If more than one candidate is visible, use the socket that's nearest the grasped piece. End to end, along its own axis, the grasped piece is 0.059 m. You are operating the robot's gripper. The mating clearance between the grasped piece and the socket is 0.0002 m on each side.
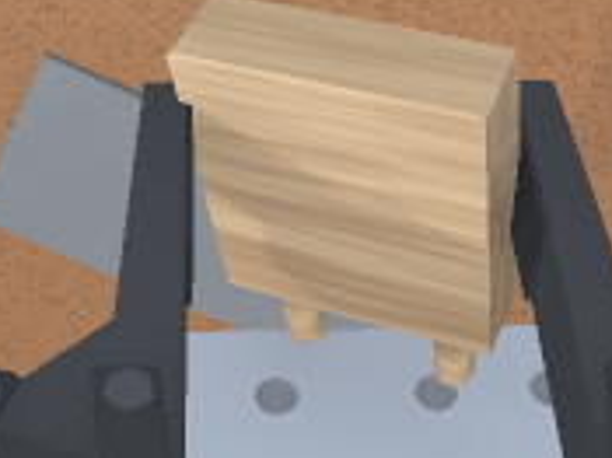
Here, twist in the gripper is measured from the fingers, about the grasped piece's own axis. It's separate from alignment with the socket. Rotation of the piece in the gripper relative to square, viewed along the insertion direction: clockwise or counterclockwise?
Clockwise
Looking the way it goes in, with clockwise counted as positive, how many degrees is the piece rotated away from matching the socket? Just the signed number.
+27
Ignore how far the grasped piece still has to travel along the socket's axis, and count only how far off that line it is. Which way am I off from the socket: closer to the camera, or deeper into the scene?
Deeper into the scene.
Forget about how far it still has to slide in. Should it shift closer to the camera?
Yes
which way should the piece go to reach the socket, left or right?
left
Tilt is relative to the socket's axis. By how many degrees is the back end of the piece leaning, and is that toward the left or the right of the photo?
10°, toward the left.
